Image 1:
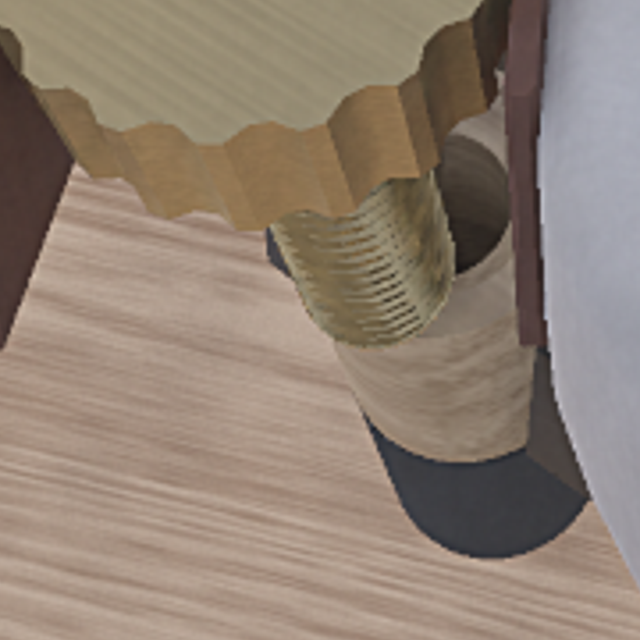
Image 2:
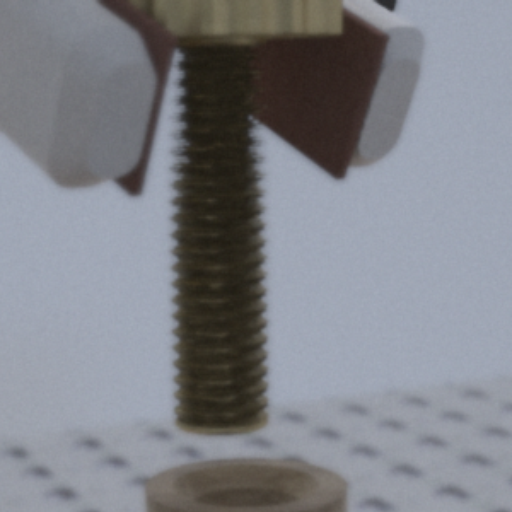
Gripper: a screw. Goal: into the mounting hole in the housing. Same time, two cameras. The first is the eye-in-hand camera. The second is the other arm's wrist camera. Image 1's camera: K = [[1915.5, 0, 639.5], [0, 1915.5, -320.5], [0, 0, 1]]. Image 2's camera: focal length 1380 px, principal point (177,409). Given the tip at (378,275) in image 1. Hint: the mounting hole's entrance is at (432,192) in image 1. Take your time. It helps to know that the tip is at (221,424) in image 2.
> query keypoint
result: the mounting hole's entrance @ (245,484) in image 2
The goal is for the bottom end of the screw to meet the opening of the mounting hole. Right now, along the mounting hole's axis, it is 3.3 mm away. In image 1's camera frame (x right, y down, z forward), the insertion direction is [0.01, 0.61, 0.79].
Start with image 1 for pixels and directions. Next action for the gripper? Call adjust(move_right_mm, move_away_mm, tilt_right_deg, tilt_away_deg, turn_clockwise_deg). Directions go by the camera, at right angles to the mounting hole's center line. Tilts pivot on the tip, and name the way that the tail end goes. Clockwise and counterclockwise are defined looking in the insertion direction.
adjust(3.8, 4.7, 0, 0, 0)
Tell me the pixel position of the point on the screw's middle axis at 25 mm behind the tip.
(302,49)
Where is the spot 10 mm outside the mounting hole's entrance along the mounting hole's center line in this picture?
(412,112)
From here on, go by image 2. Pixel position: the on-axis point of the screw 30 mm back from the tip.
(215,39)
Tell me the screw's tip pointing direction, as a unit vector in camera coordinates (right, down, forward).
[0.02, 0.97, 0.23]
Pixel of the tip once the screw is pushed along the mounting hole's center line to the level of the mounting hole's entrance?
(222,464)
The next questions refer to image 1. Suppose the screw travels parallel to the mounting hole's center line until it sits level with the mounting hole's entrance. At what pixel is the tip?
(386,298)
